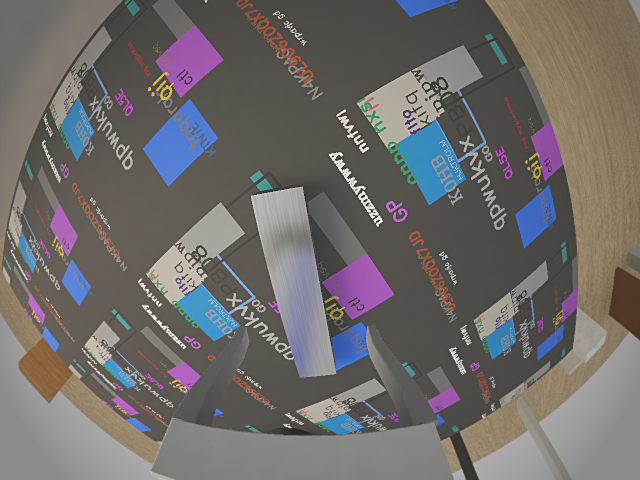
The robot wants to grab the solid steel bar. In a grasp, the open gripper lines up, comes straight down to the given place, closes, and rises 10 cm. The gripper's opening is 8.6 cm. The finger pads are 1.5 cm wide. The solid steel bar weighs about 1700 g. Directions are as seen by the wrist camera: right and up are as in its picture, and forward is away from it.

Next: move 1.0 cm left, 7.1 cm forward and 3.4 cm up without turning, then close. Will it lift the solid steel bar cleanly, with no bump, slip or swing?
No.

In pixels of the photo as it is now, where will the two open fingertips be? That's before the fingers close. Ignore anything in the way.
(256, 275) and (344, 274)

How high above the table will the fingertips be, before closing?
0.9 cm

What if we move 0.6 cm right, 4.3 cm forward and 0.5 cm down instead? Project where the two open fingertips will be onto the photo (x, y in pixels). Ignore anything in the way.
(267, 323) and (364, 321)

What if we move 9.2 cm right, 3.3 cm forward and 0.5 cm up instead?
(367, 316) and (457, 307)

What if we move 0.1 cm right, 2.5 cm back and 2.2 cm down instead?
(241, 377) and (372, 377)

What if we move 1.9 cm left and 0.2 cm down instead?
(224, 335) and (340, 337)

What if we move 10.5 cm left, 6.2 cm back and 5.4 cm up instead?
(75, 263) and (173, 266)

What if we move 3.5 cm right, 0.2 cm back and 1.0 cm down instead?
(295, 350) and (411, 343)

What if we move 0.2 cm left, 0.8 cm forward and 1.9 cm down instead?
(249, 353) and (361, 353)
